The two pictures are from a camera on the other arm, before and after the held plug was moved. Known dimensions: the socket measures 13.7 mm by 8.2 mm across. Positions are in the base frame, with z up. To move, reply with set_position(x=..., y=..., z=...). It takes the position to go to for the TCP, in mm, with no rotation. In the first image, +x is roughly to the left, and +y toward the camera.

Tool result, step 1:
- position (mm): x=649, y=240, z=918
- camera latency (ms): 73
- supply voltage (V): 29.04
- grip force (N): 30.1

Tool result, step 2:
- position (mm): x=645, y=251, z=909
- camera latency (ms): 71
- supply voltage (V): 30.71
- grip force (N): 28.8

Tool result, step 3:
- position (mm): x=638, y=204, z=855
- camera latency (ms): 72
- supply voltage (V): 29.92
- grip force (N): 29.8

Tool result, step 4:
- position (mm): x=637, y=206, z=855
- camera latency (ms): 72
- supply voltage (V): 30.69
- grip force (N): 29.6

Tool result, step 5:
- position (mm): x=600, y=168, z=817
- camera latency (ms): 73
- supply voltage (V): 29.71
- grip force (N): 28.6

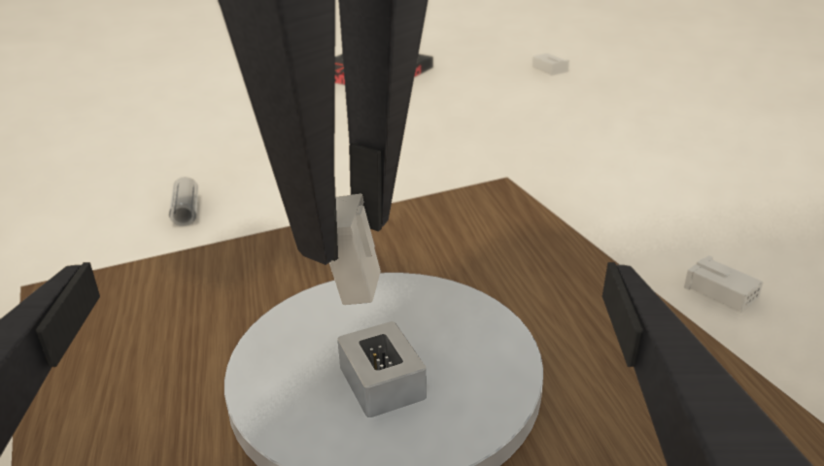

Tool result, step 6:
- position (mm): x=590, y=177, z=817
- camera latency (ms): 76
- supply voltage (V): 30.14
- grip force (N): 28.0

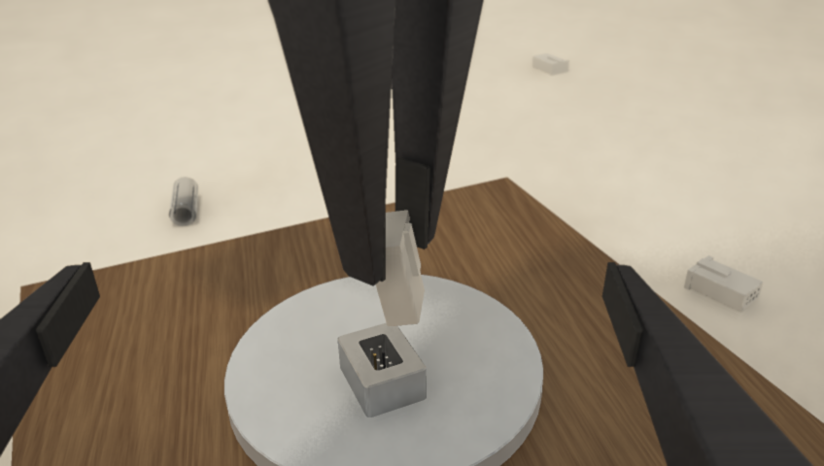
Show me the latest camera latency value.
76 ms

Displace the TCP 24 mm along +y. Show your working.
Now at x=590, y=177, z=817
Move by x=0, y=24, z=0
x: 590 + 0 = 590
y: 177 + 24 = 201
z: 817 + 0 = 817
=> set_position(x=590, y=201, z=817)
